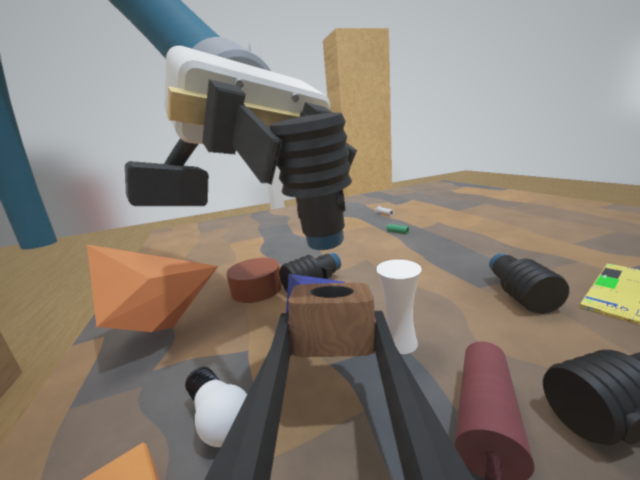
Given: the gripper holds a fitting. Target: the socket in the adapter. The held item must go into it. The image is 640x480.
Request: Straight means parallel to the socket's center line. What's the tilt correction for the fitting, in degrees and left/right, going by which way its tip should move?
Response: 6.3° left

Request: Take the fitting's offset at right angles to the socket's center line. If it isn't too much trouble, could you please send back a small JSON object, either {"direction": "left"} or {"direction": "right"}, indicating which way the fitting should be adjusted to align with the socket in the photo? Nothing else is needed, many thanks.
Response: {"direction": "right"}

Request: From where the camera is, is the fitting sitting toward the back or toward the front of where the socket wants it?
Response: back

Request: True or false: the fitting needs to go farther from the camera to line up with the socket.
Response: False

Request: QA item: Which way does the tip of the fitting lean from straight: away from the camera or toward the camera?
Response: The tip leans 21.1° away from the camera.

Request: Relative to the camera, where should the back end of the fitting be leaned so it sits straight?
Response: Away from the camera

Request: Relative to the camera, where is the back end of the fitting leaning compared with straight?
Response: Toward the camera
